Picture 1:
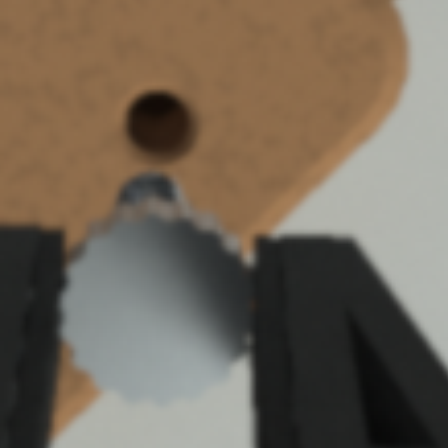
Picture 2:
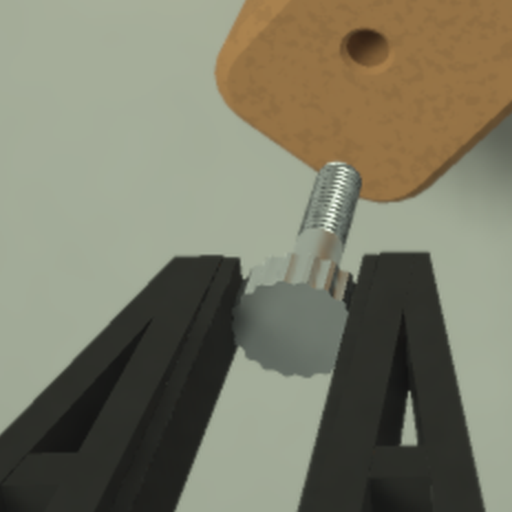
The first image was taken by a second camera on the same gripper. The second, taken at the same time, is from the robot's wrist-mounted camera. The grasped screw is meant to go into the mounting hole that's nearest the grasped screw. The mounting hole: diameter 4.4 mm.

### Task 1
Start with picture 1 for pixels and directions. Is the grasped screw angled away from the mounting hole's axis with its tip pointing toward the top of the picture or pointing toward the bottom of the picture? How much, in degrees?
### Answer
0°
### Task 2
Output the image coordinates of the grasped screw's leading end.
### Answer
[150, 204]
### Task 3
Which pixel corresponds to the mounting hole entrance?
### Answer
[157, 124]
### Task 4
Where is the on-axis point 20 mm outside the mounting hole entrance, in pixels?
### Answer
[162, 207]
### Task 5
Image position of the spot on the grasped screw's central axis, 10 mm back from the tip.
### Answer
[153, 256]
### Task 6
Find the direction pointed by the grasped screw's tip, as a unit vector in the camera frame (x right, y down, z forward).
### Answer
[-0.03, -0.10, 0.99]
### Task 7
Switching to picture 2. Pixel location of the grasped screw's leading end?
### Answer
[339, 179]
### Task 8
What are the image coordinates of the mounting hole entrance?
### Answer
[367, 51]
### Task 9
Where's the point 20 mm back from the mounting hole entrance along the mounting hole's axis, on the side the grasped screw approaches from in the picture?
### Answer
[333, 165]
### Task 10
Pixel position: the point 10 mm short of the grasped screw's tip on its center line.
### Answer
[318, 252]
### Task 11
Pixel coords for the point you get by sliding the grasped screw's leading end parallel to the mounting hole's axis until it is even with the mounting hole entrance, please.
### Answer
[375, 55]
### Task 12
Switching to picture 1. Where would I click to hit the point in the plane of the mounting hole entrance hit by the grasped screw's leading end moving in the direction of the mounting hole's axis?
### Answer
[146, 116]
